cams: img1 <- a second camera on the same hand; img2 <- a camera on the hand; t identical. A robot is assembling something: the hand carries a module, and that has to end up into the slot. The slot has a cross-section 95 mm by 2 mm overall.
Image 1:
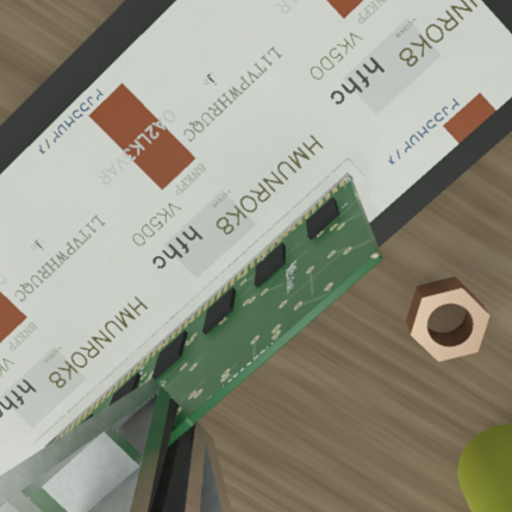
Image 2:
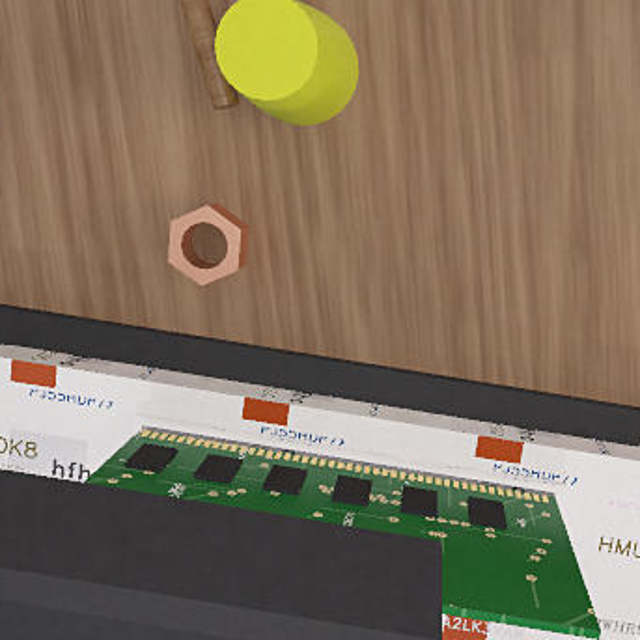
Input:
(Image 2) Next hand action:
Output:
It's lined up and straight, so slide it straight in.
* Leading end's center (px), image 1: x=192, y=320
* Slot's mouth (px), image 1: x=193, y=317
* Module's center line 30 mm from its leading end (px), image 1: x=175, y=382
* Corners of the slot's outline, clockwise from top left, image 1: x=50, y=440, x=340, y=178, x=347, y=185, x=56, y=446
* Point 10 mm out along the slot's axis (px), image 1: x=188, y=335
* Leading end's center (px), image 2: x=346, y=466
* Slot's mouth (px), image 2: x=347, y=463
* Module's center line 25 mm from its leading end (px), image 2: x=333, y=513
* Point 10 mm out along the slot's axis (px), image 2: x=342, y=480
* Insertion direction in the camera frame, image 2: [0.04, -0.18, 0.98]
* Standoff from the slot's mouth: 1.7 mm
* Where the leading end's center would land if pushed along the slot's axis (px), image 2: x=347, y=463
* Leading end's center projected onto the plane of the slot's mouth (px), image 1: x=192, y=317
